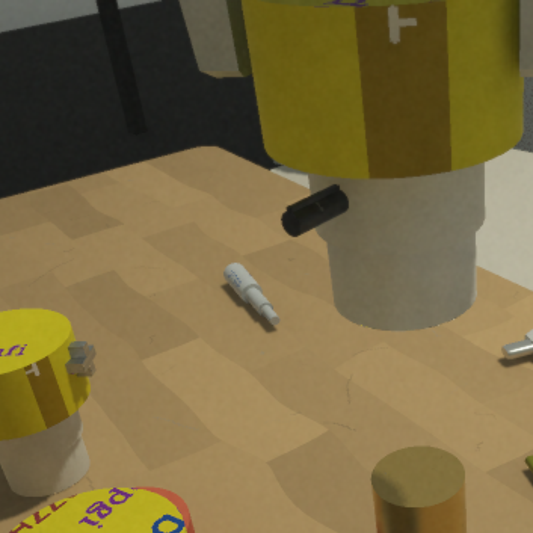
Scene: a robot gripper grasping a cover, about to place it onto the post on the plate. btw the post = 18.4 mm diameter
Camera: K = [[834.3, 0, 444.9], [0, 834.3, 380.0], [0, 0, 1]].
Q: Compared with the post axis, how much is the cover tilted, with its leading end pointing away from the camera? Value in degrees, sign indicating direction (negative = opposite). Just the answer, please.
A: 0
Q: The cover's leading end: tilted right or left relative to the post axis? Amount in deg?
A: 0°
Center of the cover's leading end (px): [405, 295]
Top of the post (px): [418, 475]
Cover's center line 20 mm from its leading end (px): [397, 181]
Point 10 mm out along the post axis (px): [415, 434]
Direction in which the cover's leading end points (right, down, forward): [0.04, 0.83, 0.56]
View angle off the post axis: 50°
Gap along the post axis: 39.3 mm
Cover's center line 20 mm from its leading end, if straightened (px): [397, 181]
